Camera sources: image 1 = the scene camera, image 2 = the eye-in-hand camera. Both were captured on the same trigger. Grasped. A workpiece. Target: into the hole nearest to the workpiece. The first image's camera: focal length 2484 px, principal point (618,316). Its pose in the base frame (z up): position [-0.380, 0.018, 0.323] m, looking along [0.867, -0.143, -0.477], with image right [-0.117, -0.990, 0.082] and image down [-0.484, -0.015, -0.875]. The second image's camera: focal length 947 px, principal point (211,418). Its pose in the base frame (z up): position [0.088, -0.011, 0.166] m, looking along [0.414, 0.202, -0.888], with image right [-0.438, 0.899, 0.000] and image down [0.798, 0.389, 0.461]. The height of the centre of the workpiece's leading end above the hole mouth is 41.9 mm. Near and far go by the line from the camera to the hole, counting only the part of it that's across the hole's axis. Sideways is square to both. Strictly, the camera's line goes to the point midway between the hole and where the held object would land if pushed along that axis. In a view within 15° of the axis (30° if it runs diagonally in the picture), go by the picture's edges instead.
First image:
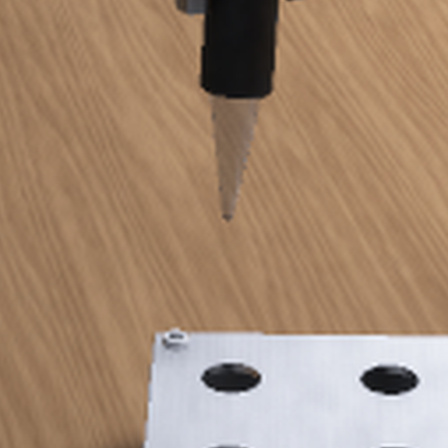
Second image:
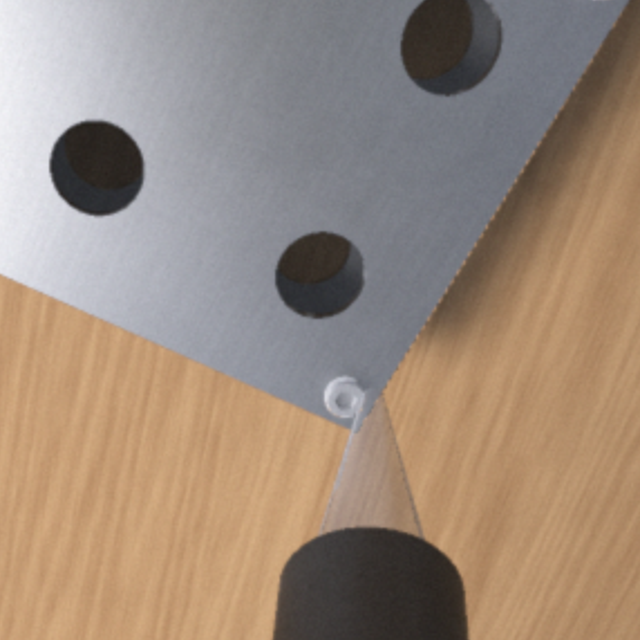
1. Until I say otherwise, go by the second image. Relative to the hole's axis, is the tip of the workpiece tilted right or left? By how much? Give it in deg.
right, 11.1°

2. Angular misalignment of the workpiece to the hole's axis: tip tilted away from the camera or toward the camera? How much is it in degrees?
toward, 6.4°

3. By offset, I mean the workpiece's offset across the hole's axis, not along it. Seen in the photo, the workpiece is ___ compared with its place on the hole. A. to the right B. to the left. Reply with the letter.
A

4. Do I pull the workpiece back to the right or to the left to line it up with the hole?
left
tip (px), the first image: (227,218)
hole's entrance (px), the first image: (231,377)
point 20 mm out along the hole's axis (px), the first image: (232,302)
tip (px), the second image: (373,395)
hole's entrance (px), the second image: (320,276)
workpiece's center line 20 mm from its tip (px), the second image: (371,518)
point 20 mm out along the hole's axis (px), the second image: (335,325)
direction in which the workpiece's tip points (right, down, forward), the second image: [0.14, -0.60, 0.79]
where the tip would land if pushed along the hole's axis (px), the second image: (331,273)
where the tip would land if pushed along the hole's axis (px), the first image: (225,380)

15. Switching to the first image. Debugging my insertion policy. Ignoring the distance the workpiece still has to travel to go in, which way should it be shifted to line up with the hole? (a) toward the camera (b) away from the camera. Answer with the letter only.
b

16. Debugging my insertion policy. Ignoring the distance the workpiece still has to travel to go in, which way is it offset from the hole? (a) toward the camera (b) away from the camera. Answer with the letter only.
a

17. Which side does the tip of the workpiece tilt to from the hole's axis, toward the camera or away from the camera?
toward

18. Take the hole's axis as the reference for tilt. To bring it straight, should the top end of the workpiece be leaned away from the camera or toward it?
Lean it 12.4 degrees toward the camera.

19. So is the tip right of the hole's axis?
no

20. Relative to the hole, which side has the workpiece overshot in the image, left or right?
Left

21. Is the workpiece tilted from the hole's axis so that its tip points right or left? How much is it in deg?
left, 3.3°

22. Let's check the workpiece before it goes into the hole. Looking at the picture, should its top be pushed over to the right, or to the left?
Left
